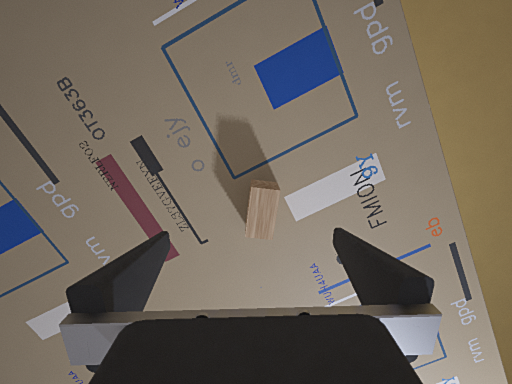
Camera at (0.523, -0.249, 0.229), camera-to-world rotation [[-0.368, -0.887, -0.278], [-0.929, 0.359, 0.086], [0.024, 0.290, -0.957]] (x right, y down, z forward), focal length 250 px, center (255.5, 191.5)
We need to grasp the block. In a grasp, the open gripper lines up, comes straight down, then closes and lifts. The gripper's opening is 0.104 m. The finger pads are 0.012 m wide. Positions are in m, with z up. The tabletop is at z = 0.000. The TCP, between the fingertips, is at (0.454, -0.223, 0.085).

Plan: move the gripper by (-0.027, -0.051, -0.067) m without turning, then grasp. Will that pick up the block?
No.

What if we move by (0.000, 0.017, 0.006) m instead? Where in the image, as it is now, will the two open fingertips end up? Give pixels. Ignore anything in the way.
(141, 254) and (309, 250)
